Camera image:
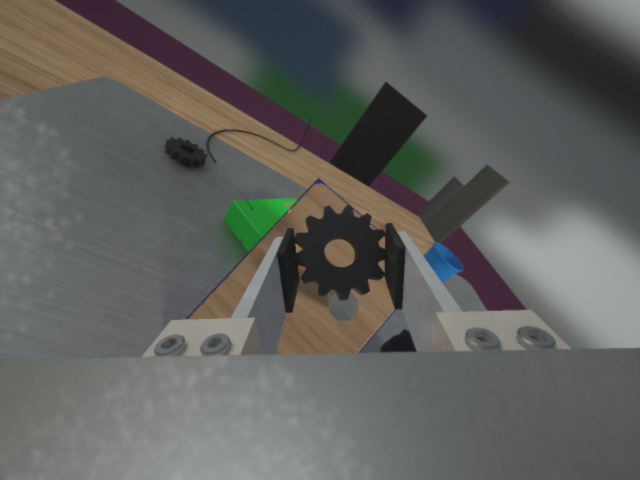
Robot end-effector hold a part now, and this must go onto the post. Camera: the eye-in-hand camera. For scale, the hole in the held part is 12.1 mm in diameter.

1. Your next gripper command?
Swing the part's rear end 2° to the left and 6° toward the bottom of the picture, pivoting on its leading end. Shift the part 2 mm to the right and 20 mm toward the bottom of the picture. Then guide it straight on.

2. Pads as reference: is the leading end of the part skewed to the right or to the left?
Left
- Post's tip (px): (343, 305)
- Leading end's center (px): (339, 254)
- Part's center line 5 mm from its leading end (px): (340, 251)
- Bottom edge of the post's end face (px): (343, 321)
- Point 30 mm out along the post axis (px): (352, 316)
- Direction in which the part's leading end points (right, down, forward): [-0.03, 0.24, 0.97]
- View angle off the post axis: 7°
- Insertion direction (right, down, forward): [0.00, 0.13, 0.99]
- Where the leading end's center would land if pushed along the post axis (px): (338, 255)
